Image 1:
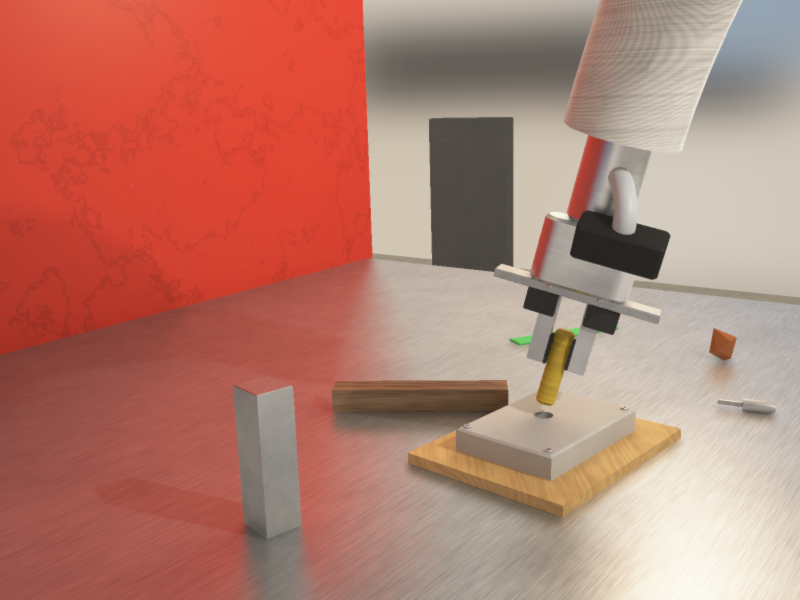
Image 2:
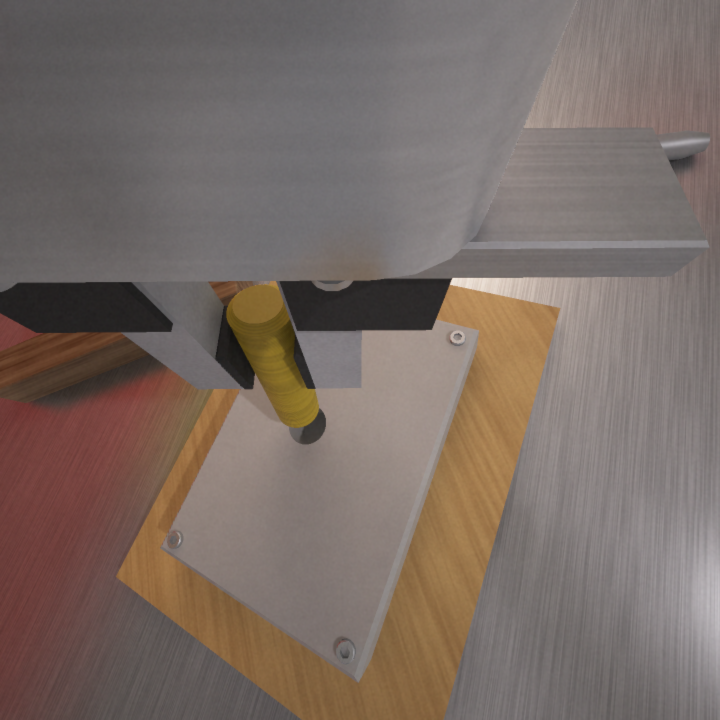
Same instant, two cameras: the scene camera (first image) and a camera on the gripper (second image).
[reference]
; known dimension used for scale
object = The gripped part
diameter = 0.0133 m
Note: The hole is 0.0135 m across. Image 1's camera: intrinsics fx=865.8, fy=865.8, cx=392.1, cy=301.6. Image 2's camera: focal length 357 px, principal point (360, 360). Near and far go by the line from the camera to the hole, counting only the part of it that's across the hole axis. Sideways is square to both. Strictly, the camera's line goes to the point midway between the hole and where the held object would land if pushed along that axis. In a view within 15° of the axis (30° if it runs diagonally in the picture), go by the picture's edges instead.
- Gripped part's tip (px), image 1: (544, 403)
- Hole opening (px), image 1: (543, 415)
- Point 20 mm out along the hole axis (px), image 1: (543, 387)
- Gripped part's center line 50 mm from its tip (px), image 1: (564, 334)
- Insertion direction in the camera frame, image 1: [0.03, 0.97, 0.23]
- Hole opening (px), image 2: (307, 424)
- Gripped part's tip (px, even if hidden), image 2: (298, 410)
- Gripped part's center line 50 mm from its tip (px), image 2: (261, 313)
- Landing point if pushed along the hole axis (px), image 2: (307, 415)
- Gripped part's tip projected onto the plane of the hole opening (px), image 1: (544, 413)

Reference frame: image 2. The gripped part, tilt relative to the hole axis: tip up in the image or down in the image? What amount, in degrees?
Down, 15.2°

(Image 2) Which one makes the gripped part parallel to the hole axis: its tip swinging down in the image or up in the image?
Up

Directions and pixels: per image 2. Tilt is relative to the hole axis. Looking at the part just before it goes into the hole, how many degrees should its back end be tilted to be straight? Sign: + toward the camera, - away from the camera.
-8.1°

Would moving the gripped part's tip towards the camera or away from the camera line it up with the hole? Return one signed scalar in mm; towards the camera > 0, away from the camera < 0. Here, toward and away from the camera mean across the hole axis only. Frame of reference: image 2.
1.5

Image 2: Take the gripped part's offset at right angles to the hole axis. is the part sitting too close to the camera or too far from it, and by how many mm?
too far from the camera, 1.5 mm
